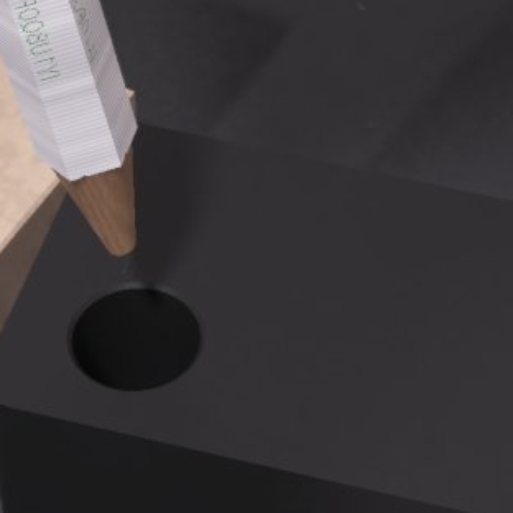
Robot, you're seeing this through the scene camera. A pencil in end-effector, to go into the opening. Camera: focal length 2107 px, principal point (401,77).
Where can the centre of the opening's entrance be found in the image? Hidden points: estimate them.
(136,335)

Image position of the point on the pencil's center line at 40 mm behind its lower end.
(49,28)

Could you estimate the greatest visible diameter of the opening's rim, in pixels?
129 px

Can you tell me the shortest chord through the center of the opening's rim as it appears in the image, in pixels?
101 px

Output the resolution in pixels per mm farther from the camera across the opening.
6.9

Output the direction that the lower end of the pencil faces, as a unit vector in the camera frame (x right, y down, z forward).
[0.11, 0.68, 0.73]

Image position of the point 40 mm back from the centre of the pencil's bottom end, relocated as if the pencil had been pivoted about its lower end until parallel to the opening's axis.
(114,18)

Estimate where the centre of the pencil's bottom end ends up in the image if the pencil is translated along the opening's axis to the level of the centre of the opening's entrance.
(134,326)

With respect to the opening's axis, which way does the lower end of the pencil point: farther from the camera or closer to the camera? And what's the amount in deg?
0°

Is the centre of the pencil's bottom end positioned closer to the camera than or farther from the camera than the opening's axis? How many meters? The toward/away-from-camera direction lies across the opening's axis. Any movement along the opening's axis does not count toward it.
Farther, 0.0012 m

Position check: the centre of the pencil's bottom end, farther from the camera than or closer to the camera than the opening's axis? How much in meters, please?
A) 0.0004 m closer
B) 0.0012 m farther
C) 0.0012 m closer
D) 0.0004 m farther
B

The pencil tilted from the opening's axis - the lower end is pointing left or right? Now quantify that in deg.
Right, 9°

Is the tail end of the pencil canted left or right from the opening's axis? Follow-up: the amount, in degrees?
Left, 9°

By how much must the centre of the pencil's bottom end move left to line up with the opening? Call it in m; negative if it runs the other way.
-0.0001
